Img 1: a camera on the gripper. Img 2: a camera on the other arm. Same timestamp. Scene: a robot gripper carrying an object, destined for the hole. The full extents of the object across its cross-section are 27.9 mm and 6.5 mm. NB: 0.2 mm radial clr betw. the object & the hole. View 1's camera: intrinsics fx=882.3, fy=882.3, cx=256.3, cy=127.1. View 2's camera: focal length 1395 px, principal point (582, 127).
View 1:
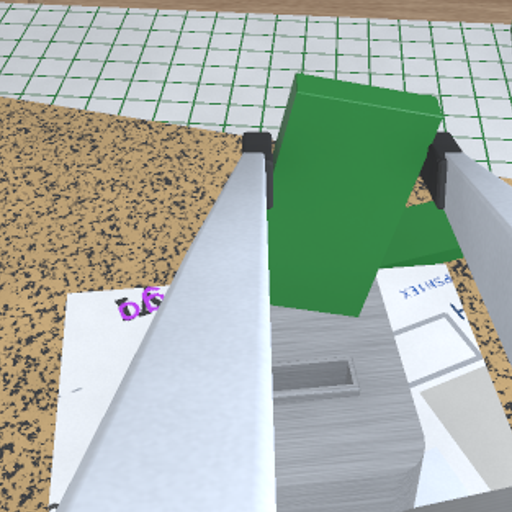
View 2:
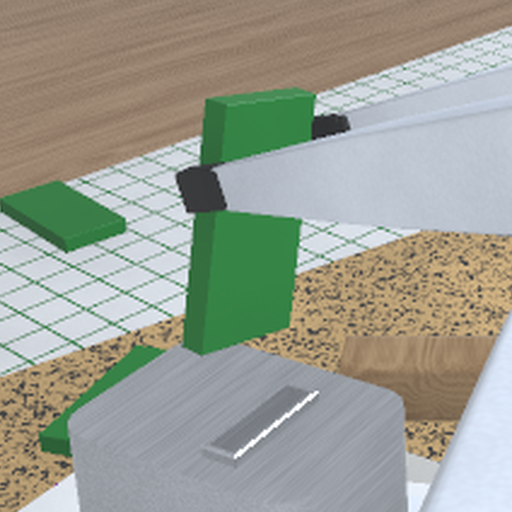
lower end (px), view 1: (297, 298)
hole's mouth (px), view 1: (290, 377)
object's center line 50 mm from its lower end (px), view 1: (357, 127)
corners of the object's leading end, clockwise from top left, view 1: (237, 279), (355, 296), (358, 318), (236, 301)
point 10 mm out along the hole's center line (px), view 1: (291, 348)
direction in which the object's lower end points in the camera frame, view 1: [-0.20, 0.77, 0.60]
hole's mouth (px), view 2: (261, 417)
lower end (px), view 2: (237, 337)
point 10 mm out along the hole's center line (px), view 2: (258, 380)
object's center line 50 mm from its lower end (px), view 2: (259, 130)
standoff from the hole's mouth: 18.5 mm
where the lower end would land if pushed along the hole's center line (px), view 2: (243, 405)
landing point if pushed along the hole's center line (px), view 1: (295, 352)

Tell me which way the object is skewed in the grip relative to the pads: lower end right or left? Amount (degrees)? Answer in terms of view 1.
left, 11.7°

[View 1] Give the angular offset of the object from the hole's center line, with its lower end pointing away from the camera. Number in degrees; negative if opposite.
1.3

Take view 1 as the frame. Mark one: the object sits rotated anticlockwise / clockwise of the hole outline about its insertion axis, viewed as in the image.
clockwise

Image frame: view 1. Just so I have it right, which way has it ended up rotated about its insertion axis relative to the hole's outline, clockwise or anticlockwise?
Clockwise

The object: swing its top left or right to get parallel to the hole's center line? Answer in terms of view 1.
left

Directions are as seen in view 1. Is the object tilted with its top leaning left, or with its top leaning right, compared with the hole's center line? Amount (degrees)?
right, 11.8°

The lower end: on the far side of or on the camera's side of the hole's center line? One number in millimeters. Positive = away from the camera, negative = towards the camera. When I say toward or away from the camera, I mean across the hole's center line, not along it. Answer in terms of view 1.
7.4

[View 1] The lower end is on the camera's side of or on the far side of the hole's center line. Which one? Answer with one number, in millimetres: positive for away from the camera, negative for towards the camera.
7.4
